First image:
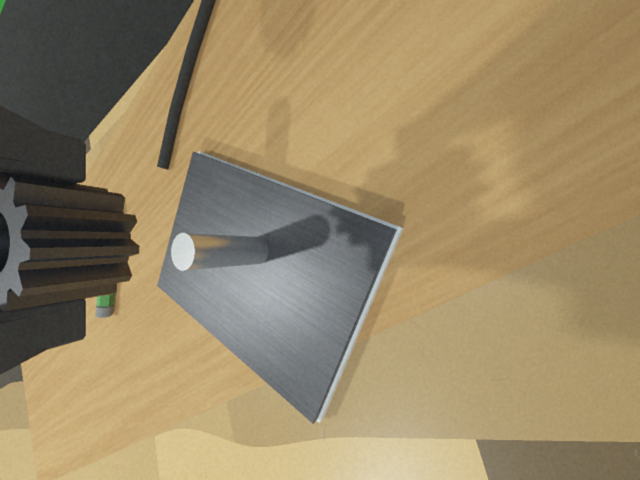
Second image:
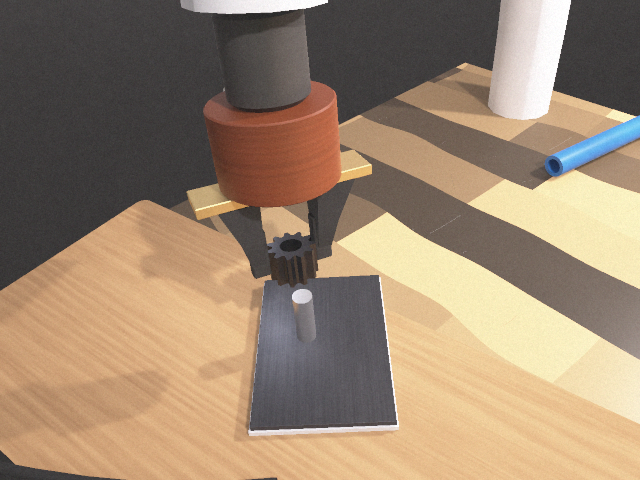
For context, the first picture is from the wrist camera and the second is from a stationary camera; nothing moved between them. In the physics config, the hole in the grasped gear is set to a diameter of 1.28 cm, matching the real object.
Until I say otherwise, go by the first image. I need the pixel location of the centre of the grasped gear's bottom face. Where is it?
(105, 241)

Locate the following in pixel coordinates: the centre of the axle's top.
(182, 251)

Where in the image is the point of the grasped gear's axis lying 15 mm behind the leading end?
(24, 242)

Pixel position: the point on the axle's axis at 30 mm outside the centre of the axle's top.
(62, 253)

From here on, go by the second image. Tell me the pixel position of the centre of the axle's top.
(302, 296)

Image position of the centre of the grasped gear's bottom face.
(294, 272)

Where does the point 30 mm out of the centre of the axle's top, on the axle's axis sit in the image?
(297, 259)

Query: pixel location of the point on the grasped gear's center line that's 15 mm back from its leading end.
(291, 251)

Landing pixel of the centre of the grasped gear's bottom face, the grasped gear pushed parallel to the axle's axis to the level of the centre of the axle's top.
(297, 298)

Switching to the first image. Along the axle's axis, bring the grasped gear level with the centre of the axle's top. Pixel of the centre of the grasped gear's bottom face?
(181, 242)

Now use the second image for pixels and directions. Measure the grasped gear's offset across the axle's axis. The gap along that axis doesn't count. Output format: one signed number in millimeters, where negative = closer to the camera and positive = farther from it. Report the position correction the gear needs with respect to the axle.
1

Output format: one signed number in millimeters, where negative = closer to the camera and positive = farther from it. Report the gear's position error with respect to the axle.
-1

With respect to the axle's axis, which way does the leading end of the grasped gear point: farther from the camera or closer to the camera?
closer

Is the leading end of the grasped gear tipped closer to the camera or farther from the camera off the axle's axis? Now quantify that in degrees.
closer, 7 deg
